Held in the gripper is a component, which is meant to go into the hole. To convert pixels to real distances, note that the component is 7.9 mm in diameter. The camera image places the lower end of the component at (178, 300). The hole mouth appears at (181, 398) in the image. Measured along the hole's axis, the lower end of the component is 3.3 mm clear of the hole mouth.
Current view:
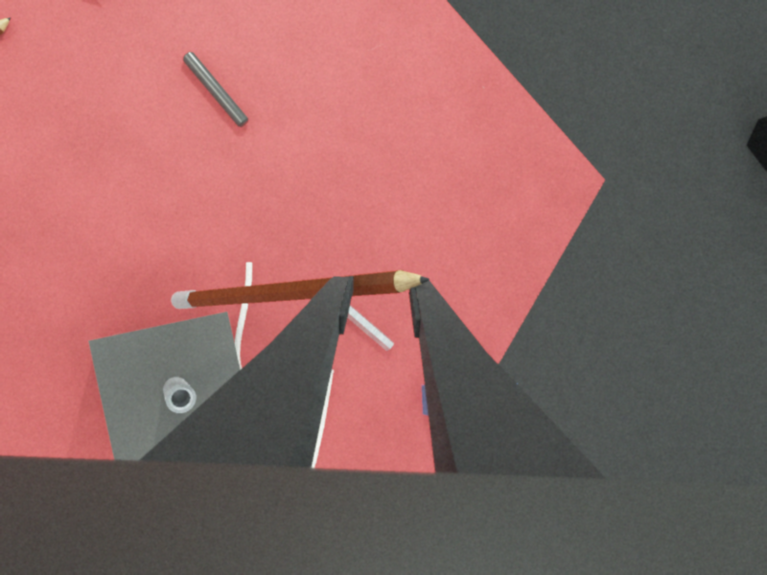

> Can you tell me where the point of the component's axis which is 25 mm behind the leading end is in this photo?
(209, 297)
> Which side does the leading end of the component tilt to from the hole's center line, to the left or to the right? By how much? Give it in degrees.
27 degrees left
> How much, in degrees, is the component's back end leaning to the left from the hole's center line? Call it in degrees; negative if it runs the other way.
-27
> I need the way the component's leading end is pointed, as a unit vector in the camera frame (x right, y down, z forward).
[-0.79, 0.06, 0.62]
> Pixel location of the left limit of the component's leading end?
(172, 299)
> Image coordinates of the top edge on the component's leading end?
(178, 294)
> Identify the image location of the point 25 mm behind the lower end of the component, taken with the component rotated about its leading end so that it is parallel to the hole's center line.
(181, 295)
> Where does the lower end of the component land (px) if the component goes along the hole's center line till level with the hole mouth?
(177, 300)
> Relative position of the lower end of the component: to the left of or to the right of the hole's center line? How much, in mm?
3.3 mm left
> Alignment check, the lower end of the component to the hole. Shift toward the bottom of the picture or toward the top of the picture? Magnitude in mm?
44.8 mm down
